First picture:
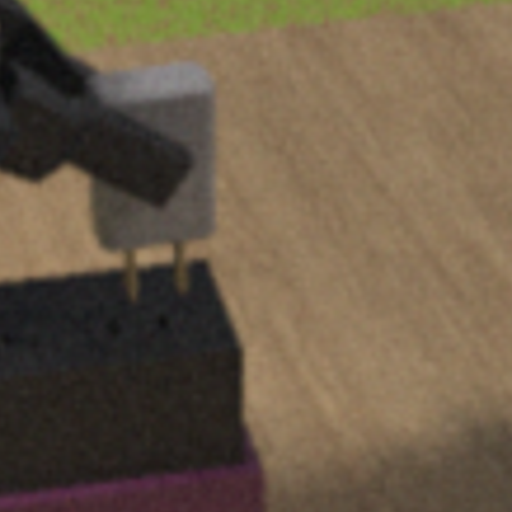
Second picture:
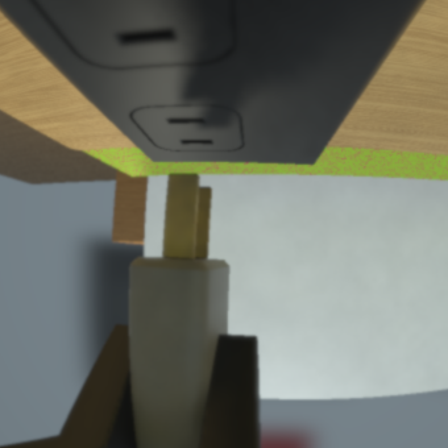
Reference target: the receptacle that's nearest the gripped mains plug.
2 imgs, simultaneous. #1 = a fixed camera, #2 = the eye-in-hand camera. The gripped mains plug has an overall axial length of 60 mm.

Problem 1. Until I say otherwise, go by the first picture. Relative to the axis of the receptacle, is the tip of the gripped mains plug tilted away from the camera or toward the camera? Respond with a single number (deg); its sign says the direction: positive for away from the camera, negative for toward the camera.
+1
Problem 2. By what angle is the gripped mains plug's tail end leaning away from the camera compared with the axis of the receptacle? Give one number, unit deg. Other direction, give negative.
-1
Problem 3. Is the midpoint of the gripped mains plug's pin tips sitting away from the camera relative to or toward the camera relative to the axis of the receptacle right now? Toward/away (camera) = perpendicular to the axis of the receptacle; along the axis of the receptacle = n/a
Away
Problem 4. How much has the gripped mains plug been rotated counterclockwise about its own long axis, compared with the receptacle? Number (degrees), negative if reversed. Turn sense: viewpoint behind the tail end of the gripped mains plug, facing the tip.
+4
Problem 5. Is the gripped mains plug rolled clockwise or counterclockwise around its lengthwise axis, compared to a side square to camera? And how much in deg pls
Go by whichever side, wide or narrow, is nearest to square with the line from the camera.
Hard to tell from this view: probably between 8 degrees clockwise and 30 degrees counterclockwise. I'd look again from closer, or from another side.
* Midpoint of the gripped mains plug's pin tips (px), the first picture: [155, 290]
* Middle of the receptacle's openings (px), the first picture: [138, 324]
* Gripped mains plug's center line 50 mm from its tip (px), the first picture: [150, 116]
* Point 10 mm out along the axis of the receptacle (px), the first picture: [137, 290]
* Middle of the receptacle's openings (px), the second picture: [191, 132]
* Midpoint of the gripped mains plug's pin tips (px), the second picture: [192, 180]
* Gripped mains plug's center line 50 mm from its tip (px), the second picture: [186, 402]
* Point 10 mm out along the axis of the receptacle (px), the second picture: [188, 178]
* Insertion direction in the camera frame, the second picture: [0.02, -1.00, 0.09]
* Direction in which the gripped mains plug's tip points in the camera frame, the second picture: [0.04, -0.99, 0.09]
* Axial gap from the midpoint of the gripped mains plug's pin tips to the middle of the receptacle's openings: 9.5 mm
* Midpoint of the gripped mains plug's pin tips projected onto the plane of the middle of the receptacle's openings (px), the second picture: [195, 139]
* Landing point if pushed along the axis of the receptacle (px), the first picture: [156, 322]
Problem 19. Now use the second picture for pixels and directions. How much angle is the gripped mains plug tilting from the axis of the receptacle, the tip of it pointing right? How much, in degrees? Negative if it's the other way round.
+1
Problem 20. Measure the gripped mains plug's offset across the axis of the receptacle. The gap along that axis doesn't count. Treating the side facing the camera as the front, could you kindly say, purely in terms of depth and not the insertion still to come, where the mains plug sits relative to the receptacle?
Behind it
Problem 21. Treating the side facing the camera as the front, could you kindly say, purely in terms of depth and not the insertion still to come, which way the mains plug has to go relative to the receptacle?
Toward the front
